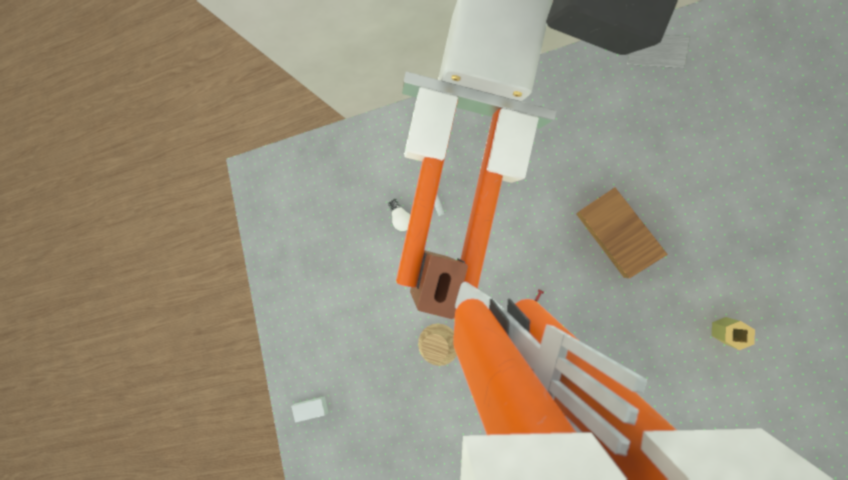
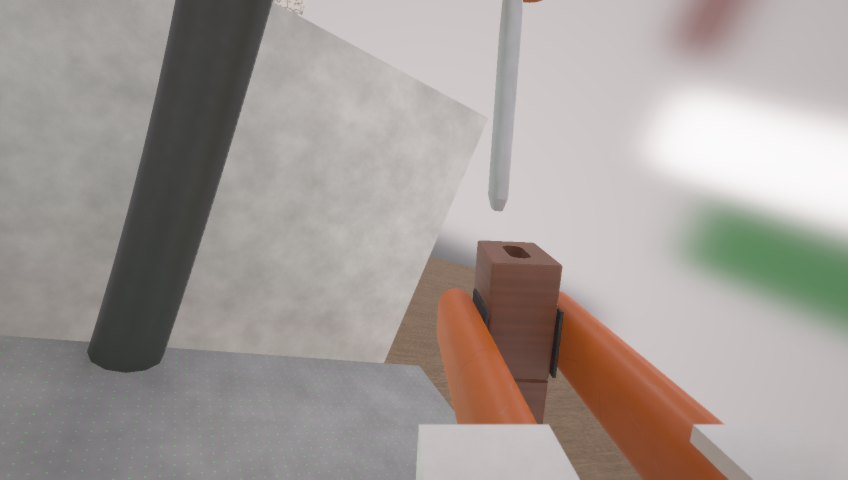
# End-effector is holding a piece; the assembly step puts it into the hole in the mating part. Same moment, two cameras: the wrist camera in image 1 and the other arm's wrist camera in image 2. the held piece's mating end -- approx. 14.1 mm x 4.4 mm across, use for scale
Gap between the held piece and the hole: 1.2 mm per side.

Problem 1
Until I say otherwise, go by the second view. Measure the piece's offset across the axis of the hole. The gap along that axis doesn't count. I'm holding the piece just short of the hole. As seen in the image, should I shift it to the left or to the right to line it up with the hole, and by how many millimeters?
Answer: To the right, 7.2 mm
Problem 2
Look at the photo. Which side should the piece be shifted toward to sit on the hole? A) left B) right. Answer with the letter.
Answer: B
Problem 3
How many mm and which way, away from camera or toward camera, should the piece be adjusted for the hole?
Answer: 1.8 mm away from the camera.
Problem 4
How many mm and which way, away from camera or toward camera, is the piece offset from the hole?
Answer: 1.8 mm toward the camera.
